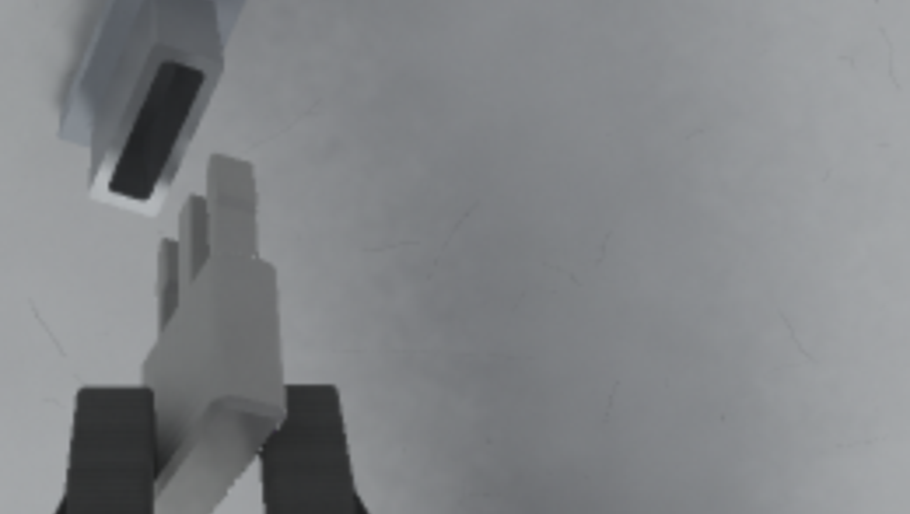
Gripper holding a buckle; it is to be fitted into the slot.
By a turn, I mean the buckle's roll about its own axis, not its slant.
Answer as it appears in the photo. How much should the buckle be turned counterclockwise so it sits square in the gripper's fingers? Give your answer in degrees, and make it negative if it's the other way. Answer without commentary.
22
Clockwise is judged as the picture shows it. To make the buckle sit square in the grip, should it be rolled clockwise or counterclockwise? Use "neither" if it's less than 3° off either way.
Counterclockwise
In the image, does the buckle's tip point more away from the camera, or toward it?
Away
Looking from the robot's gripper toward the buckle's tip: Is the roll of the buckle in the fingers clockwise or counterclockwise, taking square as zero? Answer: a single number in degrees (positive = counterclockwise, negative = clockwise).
-22
